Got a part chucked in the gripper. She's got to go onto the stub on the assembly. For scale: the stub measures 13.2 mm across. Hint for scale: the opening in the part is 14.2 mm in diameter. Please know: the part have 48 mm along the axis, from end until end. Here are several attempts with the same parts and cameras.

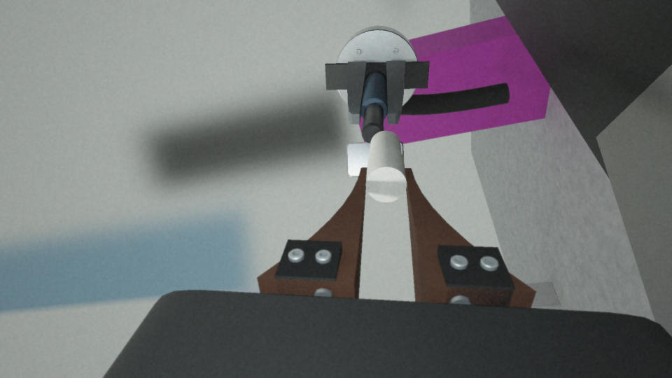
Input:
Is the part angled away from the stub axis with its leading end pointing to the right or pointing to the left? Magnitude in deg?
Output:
0.0°
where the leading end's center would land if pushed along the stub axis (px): x=385, y=142
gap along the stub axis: 2.4 mm

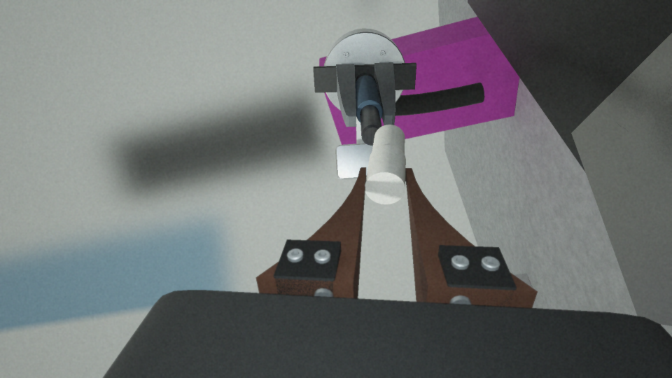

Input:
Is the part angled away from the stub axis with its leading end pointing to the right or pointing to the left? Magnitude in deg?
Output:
9.0° right
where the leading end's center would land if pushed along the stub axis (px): x=388, y=135
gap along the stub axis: 4.2 mm

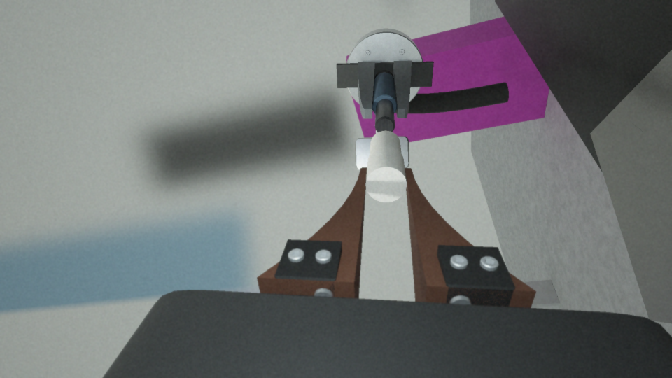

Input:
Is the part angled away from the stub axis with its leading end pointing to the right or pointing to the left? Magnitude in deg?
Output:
0.0°
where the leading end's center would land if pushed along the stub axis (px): x=385, y=126
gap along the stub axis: 30.0 mm

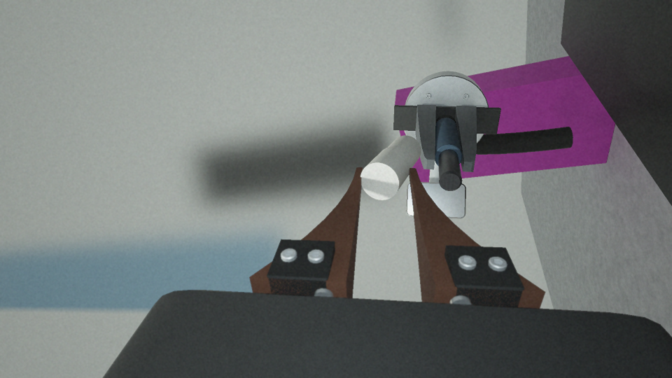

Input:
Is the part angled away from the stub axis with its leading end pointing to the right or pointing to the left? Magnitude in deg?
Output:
11.0° right
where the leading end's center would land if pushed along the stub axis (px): x=406, y=148
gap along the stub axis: 1.7 mm

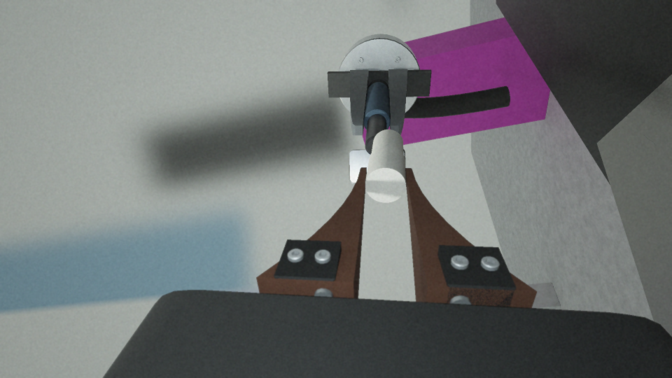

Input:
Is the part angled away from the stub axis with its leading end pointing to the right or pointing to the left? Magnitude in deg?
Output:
2.4° right
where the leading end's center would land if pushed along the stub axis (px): x=388, y=142
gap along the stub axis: 0.6 mm

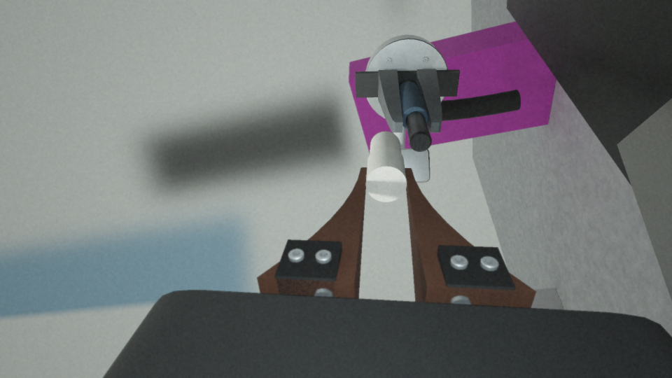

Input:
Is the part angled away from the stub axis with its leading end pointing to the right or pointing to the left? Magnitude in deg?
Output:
0.0°
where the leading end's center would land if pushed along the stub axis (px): x=385, y=141
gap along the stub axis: 5.8 mm

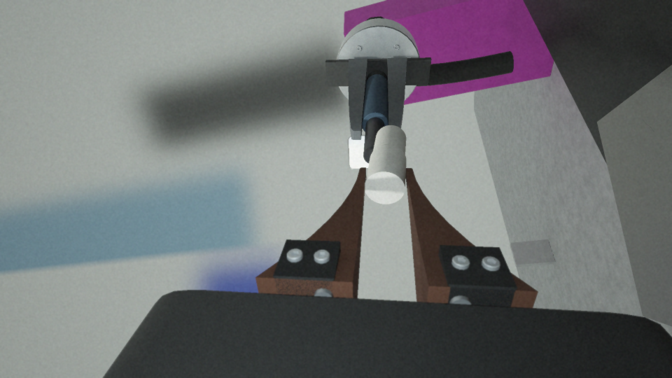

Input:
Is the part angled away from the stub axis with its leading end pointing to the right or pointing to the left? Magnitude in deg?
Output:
4.6° right
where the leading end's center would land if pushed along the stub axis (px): x=390, y=137
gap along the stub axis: 0.8 mm

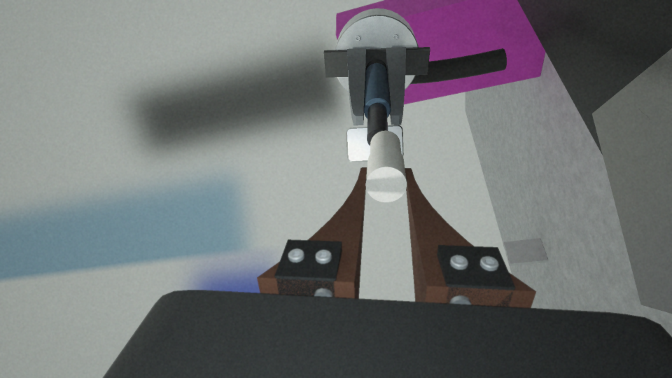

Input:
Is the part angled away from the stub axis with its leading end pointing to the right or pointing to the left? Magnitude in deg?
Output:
1.0° right
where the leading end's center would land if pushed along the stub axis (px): x=385, y=140
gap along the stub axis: 5.1 mm
